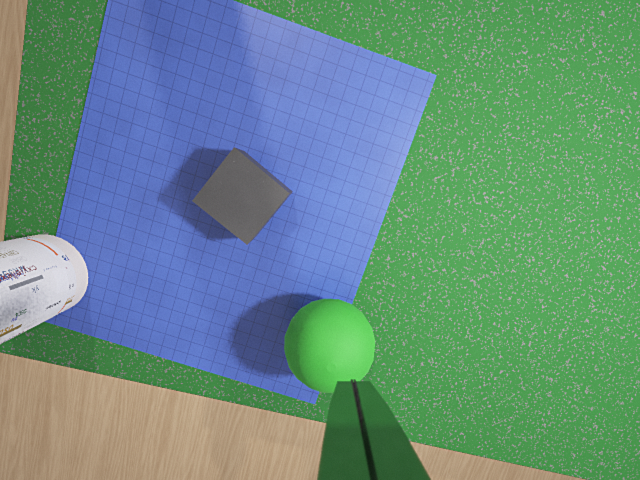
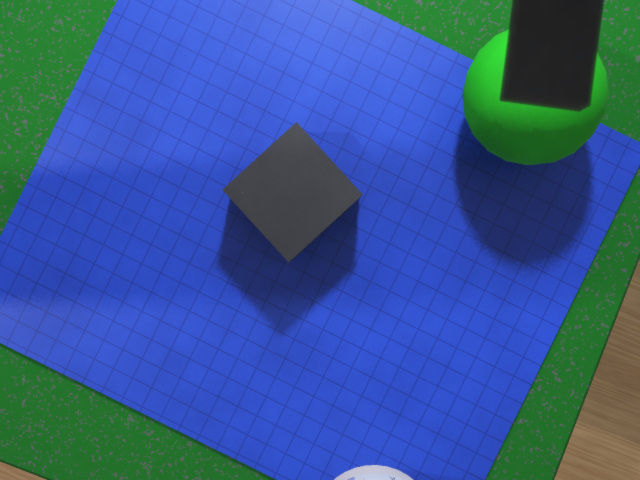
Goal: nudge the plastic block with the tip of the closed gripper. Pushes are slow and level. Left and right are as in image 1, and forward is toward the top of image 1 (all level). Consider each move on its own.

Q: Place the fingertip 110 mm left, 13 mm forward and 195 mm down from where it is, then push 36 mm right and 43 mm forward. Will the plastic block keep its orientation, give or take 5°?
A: No

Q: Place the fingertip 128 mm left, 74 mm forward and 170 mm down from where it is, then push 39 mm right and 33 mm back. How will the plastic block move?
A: It slides, and turns counterclockwise by about 25° (seen from above).

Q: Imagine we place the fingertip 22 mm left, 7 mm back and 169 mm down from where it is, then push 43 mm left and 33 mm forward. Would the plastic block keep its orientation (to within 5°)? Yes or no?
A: No

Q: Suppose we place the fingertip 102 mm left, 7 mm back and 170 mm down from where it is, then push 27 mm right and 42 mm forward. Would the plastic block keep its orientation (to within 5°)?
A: Yes.

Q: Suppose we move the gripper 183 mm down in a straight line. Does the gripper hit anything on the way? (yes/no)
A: no

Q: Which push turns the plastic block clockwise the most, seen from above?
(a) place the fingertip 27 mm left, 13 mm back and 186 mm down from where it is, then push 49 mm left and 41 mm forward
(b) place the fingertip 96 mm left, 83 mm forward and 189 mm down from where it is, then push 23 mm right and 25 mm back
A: (a)

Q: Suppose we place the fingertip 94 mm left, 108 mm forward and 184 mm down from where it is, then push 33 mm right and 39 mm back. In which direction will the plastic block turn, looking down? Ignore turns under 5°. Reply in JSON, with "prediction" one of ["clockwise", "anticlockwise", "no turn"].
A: {"prediction": "clockwise"}
